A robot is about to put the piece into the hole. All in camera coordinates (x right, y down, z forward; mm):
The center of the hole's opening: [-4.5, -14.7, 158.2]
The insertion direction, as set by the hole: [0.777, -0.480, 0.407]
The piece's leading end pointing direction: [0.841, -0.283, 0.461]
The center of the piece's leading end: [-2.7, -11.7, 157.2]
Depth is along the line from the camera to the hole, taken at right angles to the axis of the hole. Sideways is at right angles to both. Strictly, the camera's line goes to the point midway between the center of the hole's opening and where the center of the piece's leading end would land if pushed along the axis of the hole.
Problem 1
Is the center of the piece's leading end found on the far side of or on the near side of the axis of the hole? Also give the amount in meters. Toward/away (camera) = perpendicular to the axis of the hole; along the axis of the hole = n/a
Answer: near side, 0.0012 m
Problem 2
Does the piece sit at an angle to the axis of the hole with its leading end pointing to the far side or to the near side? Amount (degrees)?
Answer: far side, 3 degrees
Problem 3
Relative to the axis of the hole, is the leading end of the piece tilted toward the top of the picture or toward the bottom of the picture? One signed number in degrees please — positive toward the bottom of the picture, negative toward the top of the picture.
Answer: +12
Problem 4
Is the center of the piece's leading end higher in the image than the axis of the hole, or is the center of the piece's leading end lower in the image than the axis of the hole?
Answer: lower
